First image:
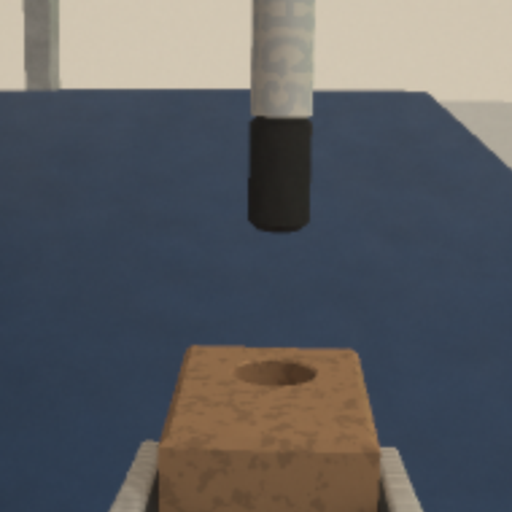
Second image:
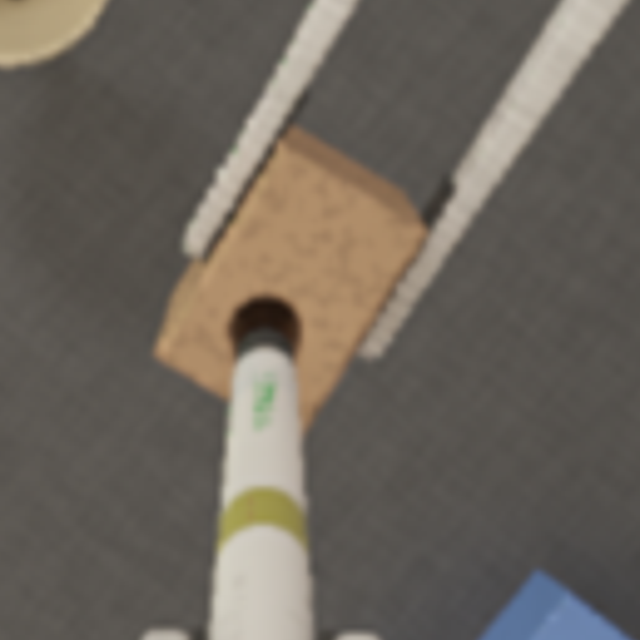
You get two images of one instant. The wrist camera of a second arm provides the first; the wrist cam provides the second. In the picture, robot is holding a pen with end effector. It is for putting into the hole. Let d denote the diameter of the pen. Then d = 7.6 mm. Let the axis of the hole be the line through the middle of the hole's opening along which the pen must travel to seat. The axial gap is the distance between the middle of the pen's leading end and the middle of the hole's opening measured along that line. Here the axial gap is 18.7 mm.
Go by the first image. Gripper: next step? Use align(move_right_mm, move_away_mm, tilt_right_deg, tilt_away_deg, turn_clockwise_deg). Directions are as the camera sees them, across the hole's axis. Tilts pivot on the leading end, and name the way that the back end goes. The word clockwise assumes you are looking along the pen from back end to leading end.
align(0.0, 0.1, 0, 0, 0)
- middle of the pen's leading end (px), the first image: (278, 228)
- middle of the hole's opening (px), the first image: (274, 371)
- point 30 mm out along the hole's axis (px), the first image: (280, 137)
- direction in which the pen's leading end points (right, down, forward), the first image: [-0.02, 0.98, 0.18]
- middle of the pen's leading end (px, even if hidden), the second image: (265, 357)
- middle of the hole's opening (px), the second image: (265, 332)
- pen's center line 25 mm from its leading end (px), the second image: (265, 398)
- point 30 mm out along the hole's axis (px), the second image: (265, 375)
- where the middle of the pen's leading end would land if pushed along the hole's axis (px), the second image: (266, 331)
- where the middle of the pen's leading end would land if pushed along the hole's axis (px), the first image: (274, 371)
